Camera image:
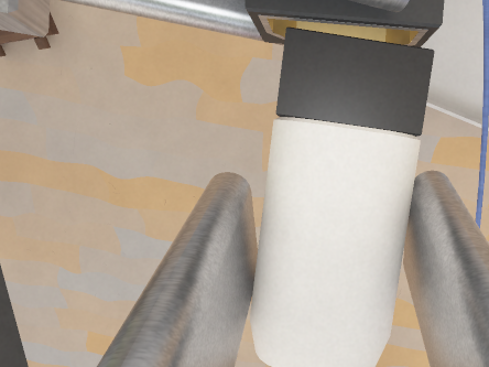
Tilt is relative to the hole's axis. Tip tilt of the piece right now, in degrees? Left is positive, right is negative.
-4°
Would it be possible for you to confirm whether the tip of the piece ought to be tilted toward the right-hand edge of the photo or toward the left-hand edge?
It ought to be tilted toward the left-hand edge.
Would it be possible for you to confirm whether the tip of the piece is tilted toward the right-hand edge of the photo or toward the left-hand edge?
It is tilted toward the right-hand edge.
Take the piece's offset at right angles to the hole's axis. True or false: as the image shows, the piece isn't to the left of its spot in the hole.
True
